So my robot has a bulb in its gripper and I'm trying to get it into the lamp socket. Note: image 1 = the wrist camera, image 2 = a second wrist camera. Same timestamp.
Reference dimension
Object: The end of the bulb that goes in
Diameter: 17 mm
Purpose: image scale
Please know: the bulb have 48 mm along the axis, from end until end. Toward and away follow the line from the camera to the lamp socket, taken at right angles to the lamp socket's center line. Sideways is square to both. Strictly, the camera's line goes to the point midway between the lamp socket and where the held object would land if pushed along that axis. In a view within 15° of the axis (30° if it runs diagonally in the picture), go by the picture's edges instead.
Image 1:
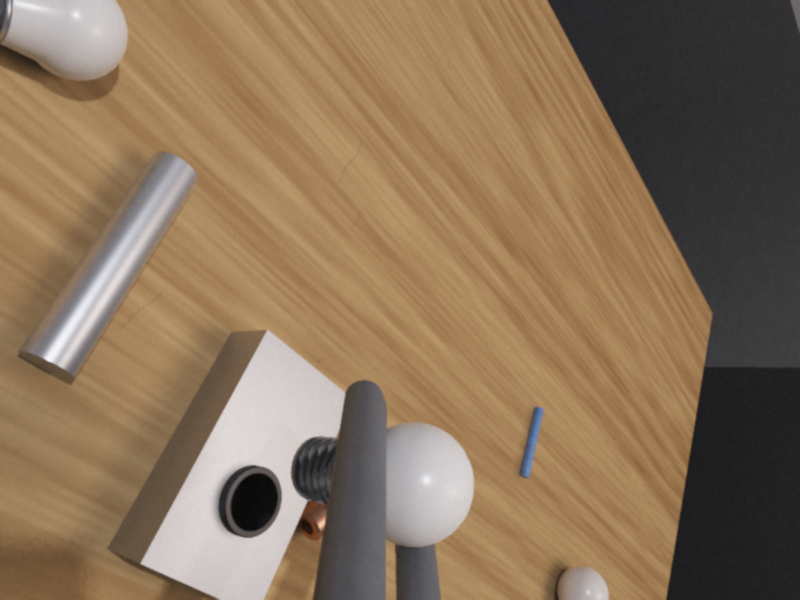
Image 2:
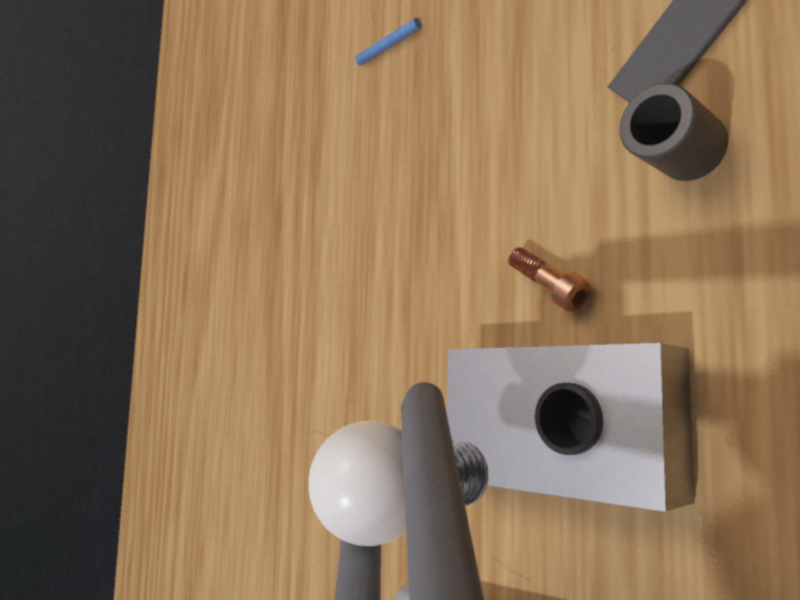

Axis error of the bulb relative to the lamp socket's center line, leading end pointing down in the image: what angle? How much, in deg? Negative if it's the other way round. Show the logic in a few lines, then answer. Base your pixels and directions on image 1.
Leading end at [313, 467]
30 mm back along its center line: [397, 480]
If it were straight, that would be at [396, 481]
The difference has a component of 1.3 px up in the image
At about 4.42 px/mm, that's 1.3 / 4.42 = 0.3 mm
Its rear end leans asin(0.3 / 30) = 1° that way, so its leading end points down in the image
Answer: 1
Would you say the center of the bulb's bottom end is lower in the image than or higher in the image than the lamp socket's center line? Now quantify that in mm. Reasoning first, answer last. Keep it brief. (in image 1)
Leading end at [313, 467], lamp socket at [254, 501]
Gap along the axis ≈ 36.2 mm
Pushed straight in, it lands at [236, 454]
Its miss has a component of 42.6 px up in the image
Scale that way ≈ 3.44 px/mm
Offset = 42.6 / 3.44 = 12.4 mm
Answer: Higher, 12.4 mm
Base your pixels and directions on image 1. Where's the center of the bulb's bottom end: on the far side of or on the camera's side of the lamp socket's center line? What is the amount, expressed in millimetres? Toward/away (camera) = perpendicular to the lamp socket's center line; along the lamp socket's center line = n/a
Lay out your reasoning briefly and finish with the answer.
Image 1: leading end at [313, 467], lamp socket at [254, 501]
Image 2: leading end at [465, 472], lamp socket at [564, 418]
Let g be the gap along the axis, d the offset away from image 1's camera, and s the offset downward in image 1
s ≈ -12.4 mm
In image 1 it looks 12.3 mm out along the axis: 0.6 g + 0.8 d + 0.04 s = 12.3
In image 2 it looks 13.4 mm across the axis (down is positive): -0.98 d - 0.19 s = 13.4
Solving: g = 36.4 mm, d = -11.3 mm
Answer: Camera's side, 11.3 mm
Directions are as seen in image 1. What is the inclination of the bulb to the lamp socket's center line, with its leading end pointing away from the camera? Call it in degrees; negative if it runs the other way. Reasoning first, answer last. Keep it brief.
Leading end at [313, 467]
30 mm back along its center line: [397, 480]
If it were straight, that would be at [396, 481]
The difference has a component of 0.9 px away from the camera
At about 2.86 px/mm, that's 0.9 / 2.86 = 0.3 mm
Its rear end leans asin(0.3 / 30) = 1° that way, so its leading end points towards the camera
Answer: -1
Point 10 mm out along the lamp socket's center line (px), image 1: [274, 506]
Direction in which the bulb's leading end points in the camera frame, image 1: [-0.74, 0.07, 0.67]
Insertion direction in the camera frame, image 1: [-0.73, 0.07, 0.68]
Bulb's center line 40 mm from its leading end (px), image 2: [352, 483]
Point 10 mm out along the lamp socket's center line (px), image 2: [546, 419]
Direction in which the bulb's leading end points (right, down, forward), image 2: [0.70, 0.13, 0.70]
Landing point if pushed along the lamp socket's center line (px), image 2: [538, 464]
